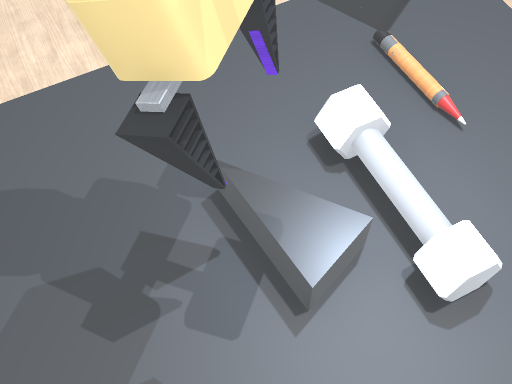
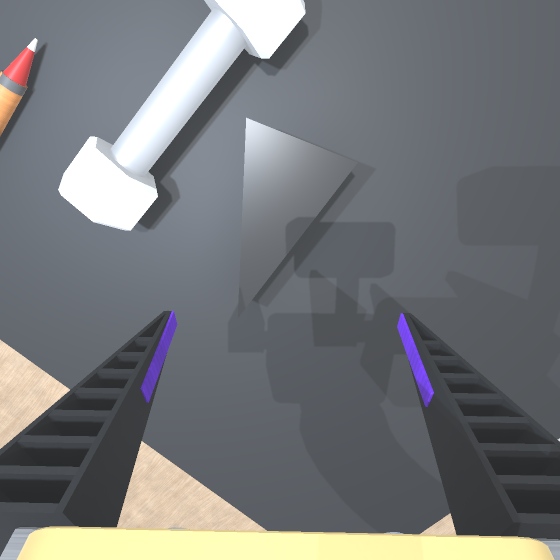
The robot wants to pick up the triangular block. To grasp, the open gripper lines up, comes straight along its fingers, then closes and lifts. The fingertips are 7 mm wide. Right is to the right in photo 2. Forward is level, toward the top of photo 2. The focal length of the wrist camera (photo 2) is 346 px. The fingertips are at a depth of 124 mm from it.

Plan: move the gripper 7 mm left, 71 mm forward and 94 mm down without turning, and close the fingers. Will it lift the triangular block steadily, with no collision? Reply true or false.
false

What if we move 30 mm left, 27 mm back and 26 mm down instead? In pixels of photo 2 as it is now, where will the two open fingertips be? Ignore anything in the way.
(133, 349) and (308, 351)

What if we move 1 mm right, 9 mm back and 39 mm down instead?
(205, 303) and (374, 304)

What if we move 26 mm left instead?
(105, 316) and (326, 318)

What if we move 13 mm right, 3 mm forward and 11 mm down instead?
(217, 300) and (425, 302)

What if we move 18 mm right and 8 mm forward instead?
(224, 295) and (452, 297)

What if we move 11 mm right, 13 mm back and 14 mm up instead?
(198, 369) and (440, 372)

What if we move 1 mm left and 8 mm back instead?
(176, 338) and (394, 341)

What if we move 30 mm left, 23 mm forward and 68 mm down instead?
(156, 227) and (306, 228)
